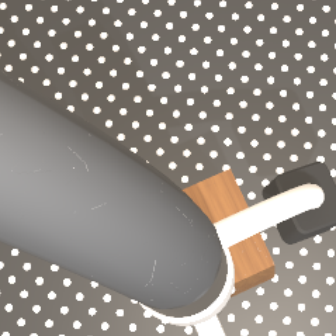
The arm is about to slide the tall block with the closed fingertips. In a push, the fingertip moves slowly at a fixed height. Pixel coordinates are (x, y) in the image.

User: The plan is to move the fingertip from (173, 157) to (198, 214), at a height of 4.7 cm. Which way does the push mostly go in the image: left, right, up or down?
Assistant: down

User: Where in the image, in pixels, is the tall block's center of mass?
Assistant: (229, 236)

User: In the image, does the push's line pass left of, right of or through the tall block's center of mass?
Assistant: Left of it

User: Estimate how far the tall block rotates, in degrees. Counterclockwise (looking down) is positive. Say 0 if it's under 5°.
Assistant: 9
